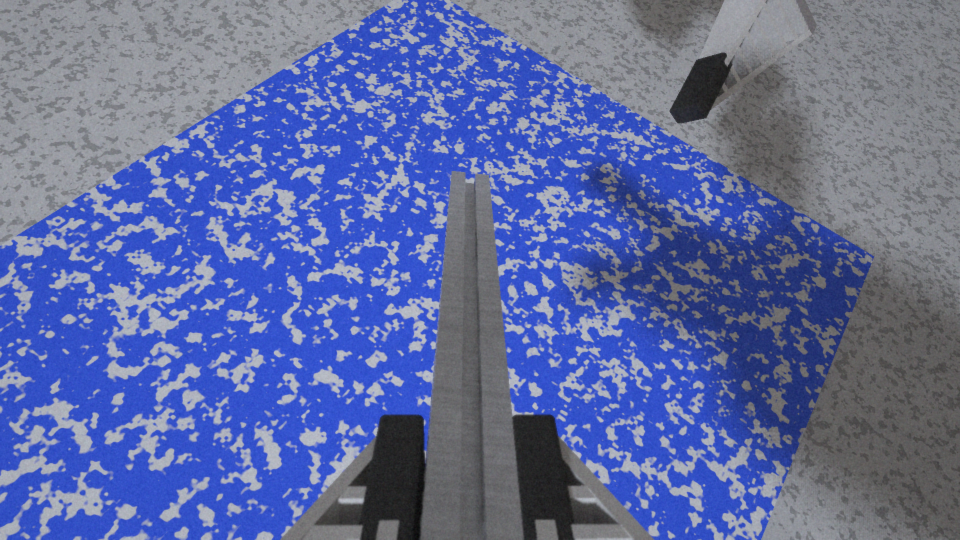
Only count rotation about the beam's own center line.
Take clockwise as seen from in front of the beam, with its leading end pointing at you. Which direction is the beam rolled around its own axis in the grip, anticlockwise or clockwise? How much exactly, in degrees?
6 degrees anticlockwise
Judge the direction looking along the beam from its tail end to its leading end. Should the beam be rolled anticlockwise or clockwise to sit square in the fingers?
anticlockwise
